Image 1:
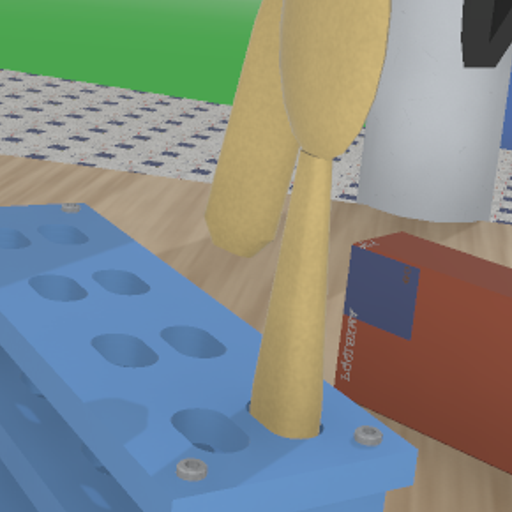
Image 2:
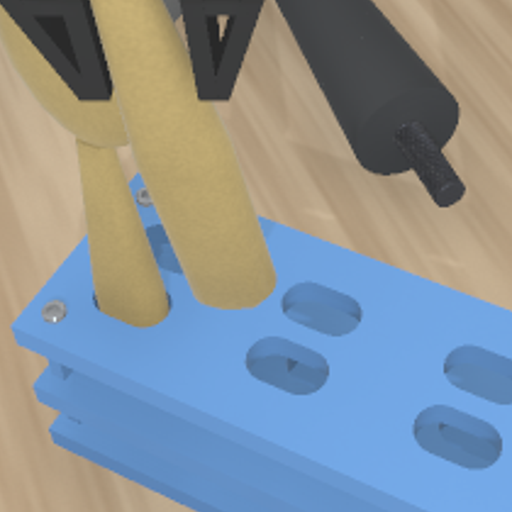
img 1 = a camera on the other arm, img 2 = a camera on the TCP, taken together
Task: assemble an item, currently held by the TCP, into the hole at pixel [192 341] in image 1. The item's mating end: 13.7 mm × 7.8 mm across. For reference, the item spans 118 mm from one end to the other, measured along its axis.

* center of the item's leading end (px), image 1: [233, 248]
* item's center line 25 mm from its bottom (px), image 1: [270, 109]
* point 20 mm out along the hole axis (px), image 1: [204, 232]
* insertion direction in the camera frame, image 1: [-0.12, 0.98, 0.14]
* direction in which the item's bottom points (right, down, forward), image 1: [-0.26, 0.96, 0.12]
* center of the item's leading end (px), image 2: [239, 296]
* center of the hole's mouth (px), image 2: [287, 365]
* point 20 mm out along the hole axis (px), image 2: [280, 295]
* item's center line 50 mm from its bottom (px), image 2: [161, 93]
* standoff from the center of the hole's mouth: 19.0 mm
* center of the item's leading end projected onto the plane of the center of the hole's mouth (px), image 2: [248, 362]
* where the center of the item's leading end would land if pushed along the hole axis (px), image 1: [221, 353]
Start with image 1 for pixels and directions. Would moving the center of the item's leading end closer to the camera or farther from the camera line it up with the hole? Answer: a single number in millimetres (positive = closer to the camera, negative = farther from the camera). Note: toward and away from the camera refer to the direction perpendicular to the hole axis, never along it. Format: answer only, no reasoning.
-4.3
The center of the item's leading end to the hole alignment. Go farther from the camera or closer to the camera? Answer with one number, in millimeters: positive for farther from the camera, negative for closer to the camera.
+4.3
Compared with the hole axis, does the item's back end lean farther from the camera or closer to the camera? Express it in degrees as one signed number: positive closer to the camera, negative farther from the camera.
0
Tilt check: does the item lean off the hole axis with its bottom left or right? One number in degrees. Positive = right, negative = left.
-8
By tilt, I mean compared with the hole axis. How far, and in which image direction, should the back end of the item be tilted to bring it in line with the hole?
8° to the left
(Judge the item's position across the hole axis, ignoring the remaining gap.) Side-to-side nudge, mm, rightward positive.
-5.2 mm
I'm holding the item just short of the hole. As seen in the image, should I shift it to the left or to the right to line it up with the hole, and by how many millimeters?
To the left, 5.2 mm
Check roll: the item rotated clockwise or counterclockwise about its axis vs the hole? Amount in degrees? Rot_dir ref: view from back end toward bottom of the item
counterclockwise, 25°
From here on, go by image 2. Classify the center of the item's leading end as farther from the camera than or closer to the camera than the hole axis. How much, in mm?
farther, 1.6 mm
